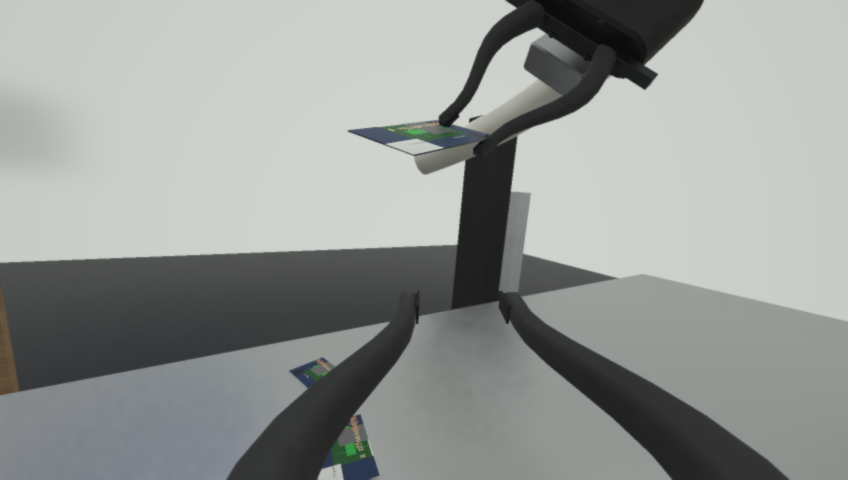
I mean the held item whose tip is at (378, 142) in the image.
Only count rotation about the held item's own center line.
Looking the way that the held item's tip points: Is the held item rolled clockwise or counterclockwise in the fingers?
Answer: clockwise
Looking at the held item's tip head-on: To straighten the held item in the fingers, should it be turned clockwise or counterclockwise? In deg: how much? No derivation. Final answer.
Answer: clockwise, 21.1°
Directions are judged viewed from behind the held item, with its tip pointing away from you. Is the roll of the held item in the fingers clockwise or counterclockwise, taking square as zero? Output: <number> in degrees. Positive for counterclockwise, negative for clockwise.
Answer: -21.1
